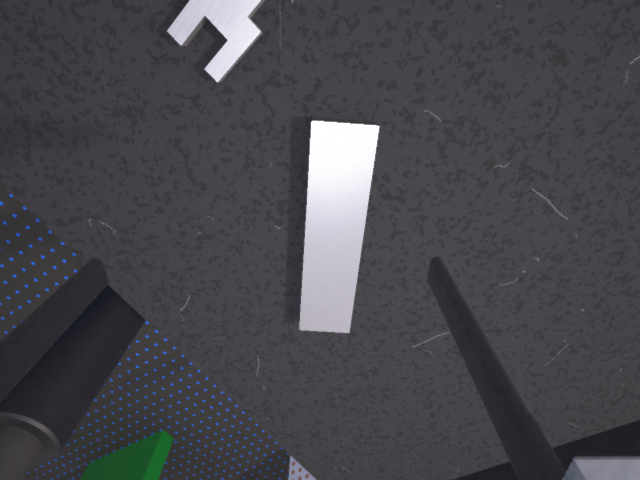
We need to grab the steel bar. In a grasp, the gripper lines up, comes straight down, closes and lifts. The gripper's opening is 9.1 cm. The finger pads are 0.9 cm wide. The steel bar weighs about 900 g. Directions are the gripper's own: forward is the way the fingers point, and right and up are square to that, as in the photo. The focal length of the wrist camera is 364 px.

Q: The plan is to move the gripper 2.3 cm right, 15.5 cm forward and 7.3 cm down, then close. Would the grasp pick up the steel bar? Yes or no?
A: No

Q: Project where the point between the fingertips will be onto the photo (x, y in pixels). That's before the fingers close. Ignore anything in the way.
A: (331, 240)

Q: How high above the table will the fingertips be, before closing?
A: 1.7 cm
